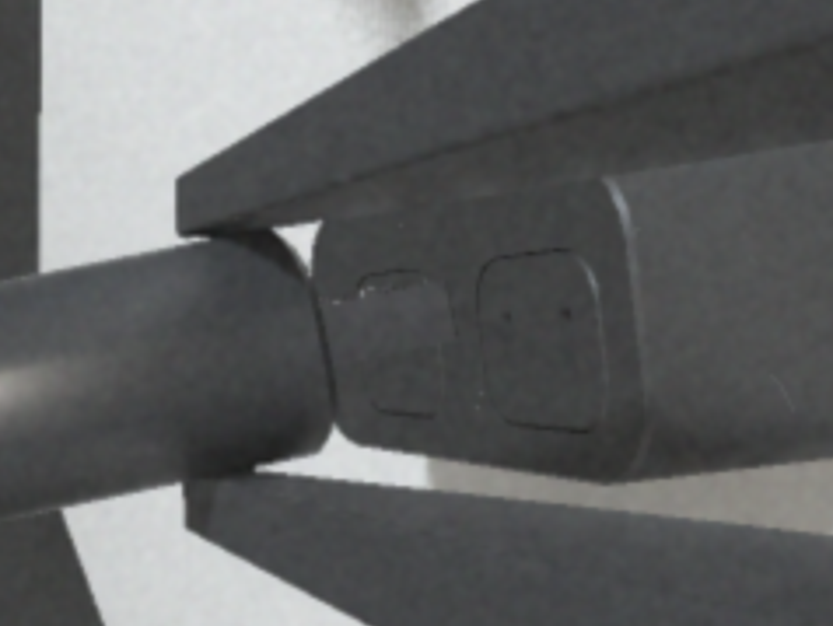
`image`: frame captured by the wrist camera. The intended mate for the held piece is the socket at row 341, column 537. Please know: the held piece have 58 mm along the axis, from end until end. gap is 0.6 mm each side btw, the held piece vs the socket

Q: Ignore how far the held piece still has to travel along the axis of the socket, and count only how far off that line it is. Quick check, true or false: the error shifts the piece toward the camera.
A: True
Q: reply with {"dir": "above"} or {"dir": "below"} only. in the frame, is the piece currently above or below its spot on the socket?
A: {"dir": "above"}
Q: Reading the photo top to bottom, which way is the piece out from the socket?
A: Toward the top
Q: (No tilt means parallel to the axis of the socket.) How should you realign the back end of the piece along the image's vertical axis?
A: Tilt it up
